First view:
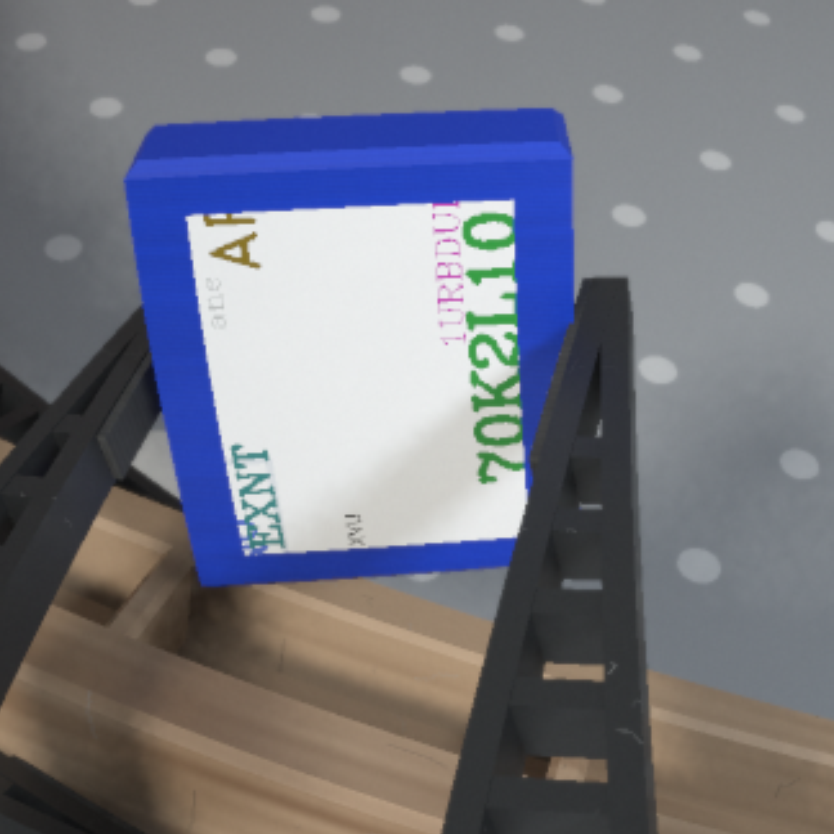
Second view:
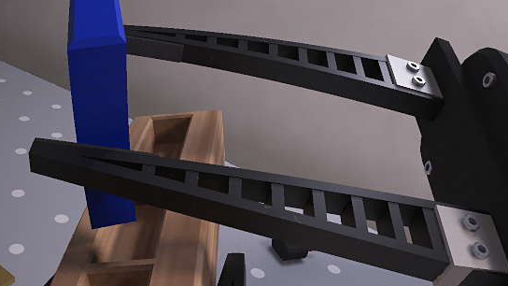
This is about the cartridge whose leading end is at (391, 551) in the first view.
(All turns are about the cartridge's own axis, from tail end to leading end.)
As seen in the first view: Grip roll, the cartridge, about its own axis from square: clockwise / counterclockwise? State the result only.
counterclockwise
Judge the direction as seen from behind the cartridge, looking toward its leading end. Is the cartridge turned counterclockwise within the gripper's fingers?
yes
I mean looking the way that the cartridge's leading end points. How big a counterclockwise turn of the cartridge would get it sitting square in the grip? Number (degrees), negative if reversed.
-17
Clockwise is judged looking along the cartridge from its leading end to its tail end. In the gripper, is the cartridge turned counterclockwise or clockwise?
clockwise
